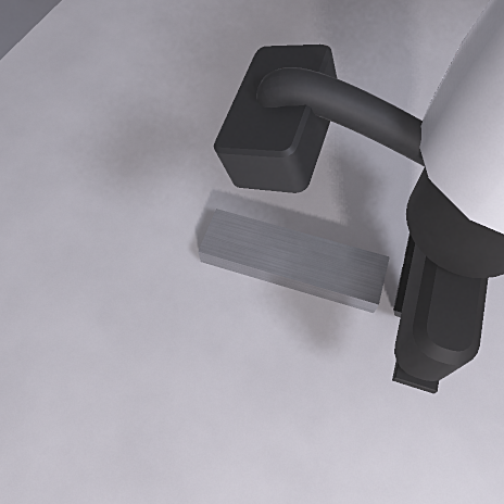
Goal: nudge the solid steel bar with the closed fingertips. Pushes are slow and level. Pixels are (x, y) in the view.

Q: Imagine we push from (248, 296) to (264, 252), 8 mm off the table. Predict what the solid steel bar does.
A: It slides, and turns clockwise by about 25° (seen from above).
